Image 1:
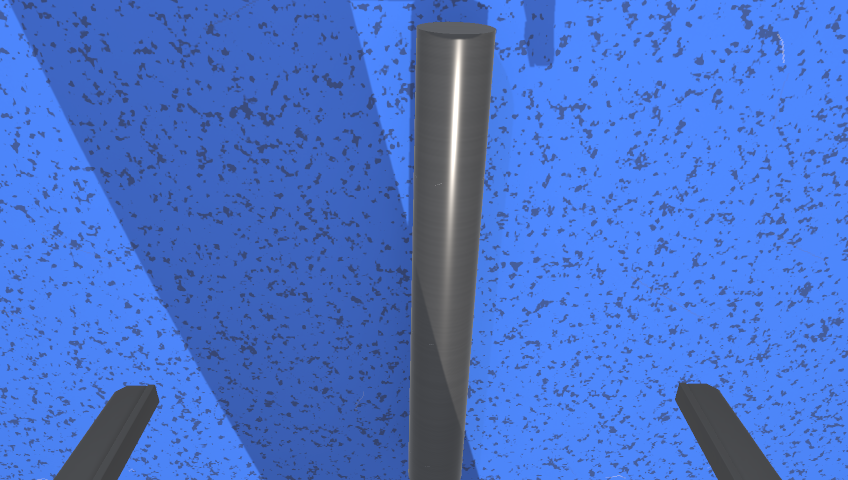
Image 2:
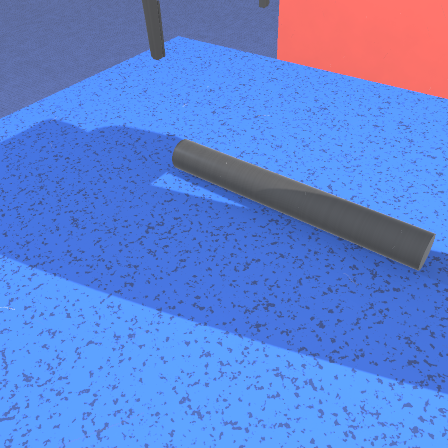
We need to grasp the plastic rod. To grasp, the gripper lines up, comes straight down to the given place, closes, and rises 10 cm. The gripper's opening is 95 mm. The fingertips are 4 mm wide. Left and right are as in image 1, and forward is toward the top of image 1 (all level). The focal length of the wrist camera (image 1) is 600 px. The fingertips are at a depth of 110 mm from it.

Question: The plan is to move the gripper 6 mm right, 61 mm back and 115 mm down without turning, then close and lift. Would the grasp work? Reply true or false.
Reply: true

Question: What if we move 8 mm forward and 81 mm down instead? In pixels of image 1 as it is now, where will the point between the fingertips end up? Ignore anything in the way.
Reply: (417, 182)

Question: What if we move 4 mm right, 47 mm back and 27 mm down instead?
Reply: (432, 456)

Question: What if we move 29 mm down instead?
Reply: (418, 301)
